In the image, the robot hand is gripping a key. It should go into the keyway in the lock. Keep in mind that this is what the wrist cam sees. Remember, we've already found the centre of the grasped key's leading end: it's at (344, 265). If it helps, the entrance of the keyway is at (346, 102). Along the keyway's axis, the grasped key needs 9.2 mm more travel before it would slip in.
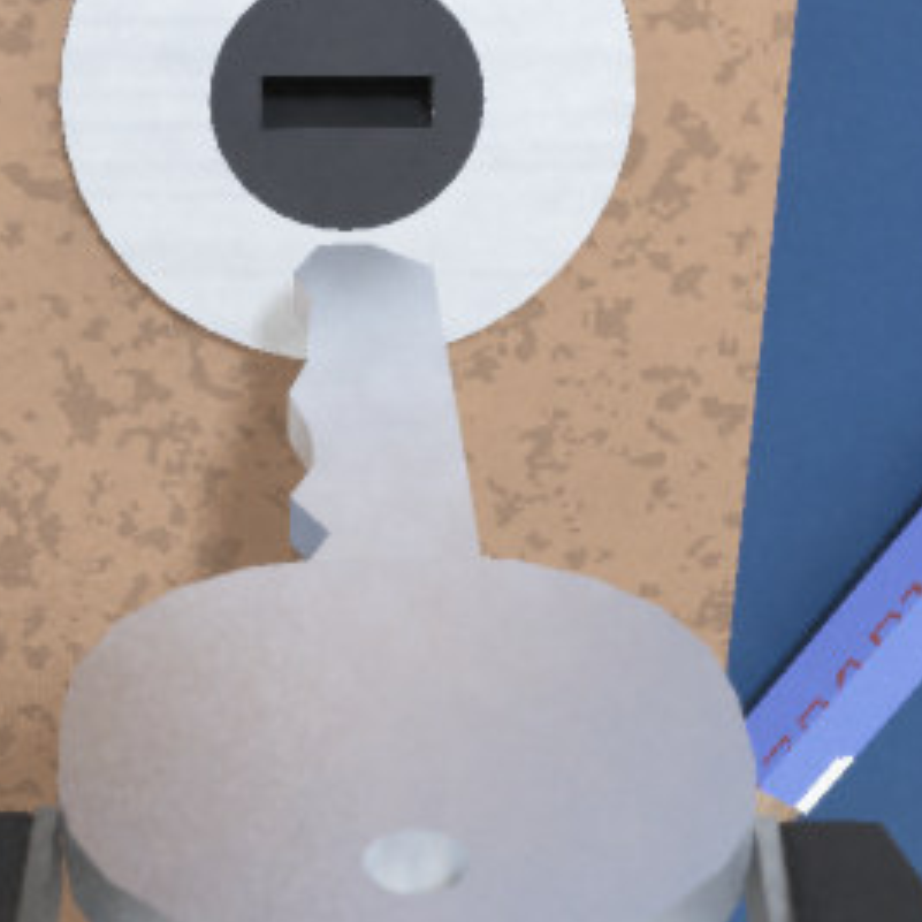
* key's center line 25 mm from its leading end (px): (372, 509)
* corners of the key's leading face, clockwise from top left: (319, 244), (369, 243), (369, 286), (319, 288)
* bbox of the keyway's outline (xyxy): [260, 75, 433, 128]
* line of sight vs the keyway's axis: 22°
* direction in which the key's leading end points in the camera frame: [-0.02, -0.62, 0.78]
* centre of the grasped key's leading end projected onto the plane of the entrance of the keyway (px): (344, 193)
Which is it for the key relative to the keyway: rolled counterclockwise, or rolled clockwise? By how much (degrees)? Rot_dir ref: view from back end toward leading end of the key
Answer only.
0°
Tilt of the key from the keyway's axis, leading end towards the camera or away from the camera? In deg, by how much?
1° towards
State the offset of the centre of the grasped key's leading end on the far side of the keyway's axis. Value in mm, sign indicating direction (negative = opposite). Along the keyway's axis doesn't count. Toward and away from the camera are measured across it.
5.2
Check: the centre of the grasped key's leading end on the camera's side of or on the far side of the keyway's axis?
far side
